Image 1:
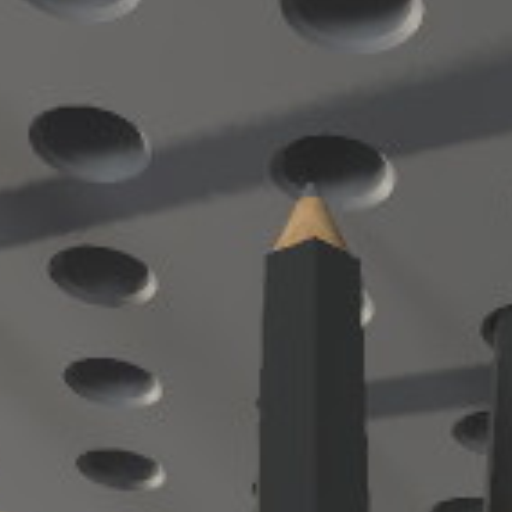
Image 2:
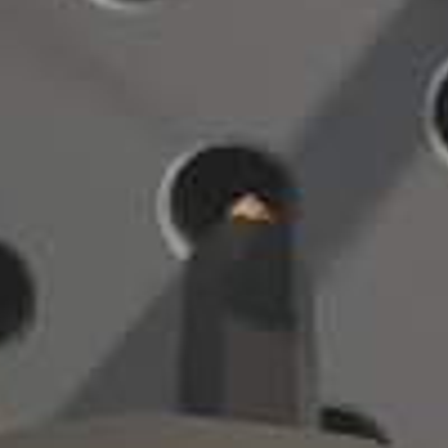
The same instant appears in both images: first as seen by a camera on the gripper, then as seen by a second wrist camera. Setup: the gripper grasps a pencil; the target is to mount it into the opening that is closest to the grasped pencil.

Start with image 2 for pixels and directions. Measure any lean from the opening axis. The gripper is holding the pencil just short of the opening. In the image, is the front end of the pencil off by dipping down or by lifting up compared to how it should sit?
up
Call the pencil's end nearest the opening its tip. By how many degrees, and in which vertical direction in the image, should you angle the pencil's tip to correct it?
16.0° down
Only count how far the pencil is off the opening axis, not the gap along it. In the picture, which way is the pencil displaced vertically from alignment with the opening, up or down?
Up
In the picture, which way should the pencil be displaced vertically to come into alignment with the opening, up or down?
Down
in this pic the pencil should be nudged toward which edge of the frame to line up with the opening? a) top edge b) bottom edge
b
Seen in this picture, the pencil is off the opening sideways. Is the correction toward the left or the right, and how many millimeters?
Toward the left, 2 mm
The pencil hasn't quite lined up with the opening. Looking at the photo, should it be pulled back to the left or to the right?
It should be pulled back to the left.
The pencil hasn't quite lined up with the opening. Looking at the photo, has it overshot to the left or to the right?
It has overshot to the right.
